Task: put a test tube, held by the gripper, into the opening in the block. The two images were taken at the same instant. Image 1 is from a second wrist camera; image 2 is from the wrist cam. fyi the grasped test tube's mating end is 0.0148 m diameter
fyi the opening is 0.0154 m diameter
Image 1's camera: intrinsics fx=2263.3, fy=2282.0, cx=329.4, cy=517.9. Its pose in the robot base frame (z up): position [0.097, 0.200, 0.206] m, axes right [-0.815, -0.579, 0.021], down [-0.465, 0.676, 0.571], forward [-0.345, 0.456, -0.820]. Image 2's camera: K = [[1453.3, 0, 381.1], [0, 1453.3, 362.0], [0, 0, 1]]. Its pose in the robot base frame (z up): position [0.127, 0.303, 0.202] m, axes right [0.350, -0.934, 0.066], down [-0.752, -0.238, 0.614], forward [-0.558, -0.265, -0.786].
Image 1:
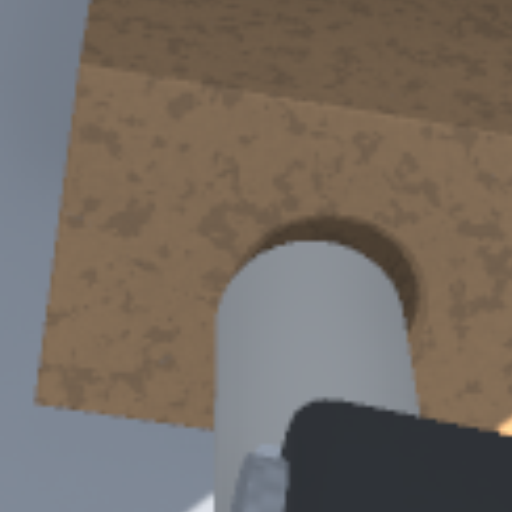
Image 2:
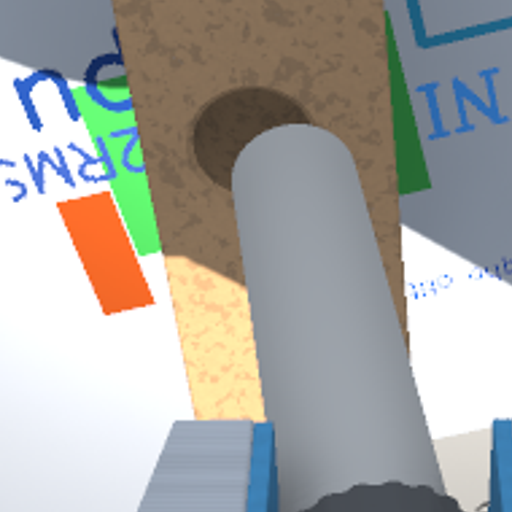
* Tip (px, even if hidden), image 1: (309, 323)
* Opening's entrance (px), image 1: (327, 305)
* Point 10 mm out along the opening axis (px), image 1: (330, 366)
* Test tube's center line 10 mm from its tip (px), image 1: (314, 380)
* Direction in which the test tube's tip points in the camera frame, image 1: [-0.04, -0.50, 0.87]
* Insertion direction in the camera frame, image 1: [-0.02, -0.57, 0.82]
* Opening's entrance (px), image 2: (253, 147)
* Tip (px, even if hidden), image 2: (293, 175)
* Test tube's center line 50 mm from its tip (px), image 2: (351, 449)
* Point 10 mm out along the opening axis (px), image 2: (253, 187)
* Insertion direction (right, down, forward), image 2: [-0.07, -0.61, 0.79]
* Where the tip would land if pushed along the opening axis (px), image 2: (291, 124)
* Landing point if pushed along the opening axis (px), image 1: (307, 247)
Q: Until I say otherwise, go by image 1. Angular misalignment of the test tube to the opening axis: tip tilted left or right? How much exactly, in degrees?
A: Left, 1 degree
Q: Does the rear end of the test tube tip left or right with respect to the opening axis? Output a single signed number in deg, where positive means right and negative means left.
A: 1
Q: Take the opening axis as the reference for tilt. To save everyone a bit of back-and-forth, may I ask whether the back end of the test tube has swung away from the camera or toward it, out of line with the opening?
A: Toward
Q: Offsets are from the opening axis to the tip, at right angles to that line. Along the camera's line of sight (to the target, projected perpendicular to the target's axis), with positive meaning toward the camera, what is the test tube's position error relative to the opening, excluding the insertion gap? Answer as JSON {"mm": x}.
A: {"mm": 5.6}
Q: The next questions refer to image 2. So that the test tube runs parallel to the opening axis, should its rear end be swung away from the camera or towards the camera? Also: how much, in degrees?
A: 0 degrees
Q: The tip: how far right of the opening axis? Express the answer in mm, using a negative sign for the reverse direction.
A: 4.8
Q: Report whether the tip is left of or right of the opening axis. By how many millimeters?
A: Right, 4.8 mm
